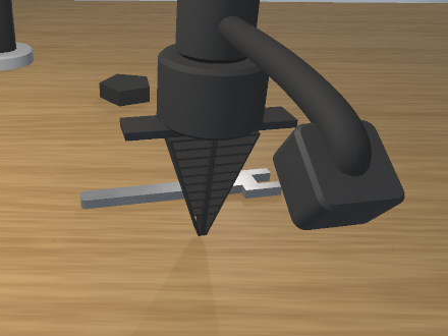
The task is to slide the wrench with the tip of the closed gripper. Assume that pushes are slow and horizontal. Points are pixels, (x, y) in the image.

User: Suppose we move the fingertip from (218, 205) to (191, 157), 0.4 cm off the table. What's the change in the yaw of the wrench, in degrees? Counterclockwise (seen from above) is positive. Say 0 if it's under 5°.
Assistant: 38
